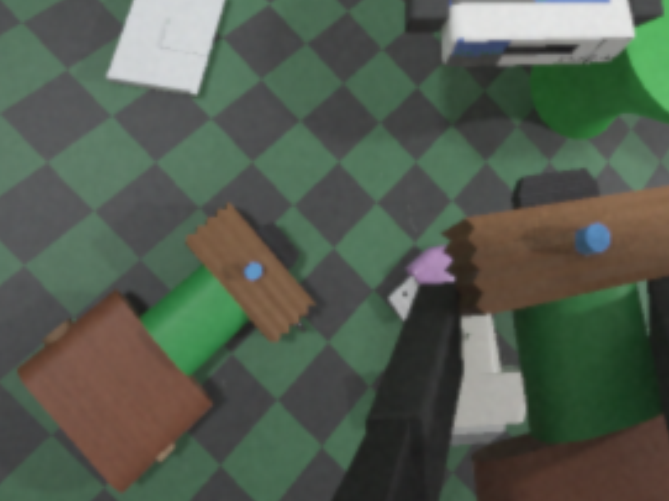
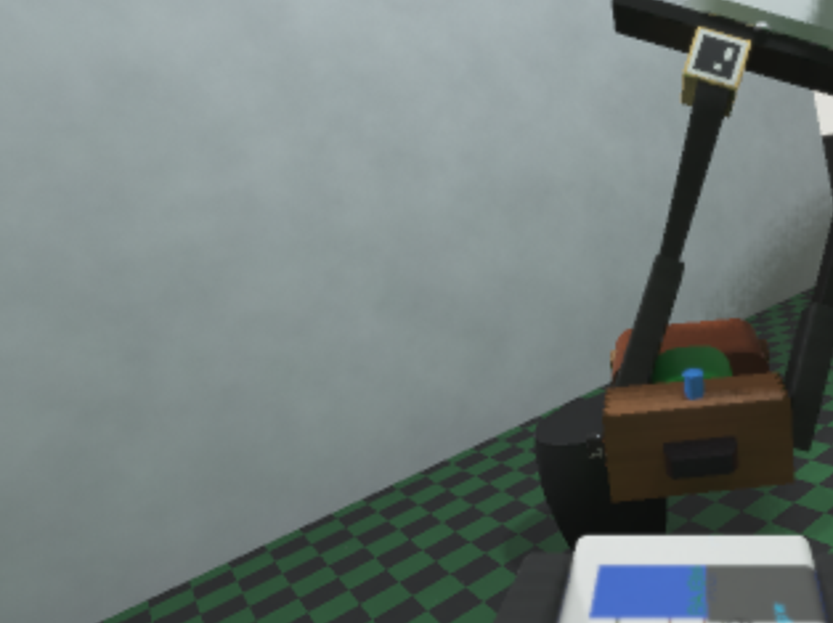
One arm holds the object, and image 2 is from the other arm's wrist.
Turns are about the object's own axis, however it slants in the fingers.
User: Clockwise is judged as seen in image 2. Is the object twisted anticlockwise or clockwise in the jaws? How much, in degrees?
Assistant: anticlockwise, 20°
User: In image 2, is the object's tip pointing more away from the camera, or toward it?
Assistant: toward
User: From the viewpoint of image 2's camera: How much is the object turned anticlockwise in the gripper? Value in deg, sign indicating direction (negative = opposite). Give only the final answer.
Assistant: 20
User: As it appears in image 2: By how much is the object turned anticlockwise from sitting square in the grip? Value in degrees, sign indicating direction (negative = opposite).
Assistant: 20
